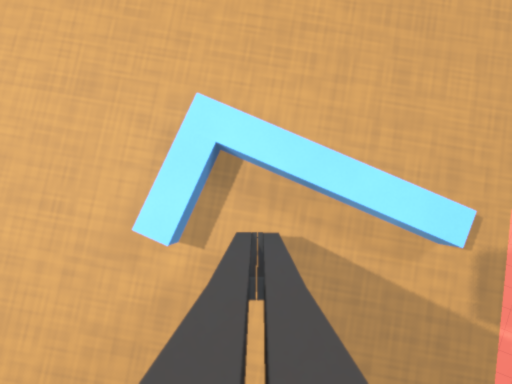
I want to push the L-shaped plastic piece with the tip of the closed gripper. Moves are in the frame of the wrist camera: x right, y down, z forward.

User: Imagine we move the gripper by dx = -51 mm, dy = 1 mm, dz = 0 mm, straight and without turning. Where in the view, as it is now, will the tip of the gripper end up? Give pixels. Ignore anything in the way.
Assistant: (135, 242)

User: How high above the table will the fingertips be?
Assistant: 10 mm

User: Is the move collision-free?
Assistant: No.

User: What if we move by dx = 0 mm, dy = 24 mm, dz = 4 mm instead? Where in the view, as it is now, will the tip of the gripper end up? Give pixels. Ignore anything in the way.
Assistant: (257, 293)

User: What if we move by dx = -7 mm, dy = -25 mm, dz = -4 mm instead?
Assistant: (240, 180)
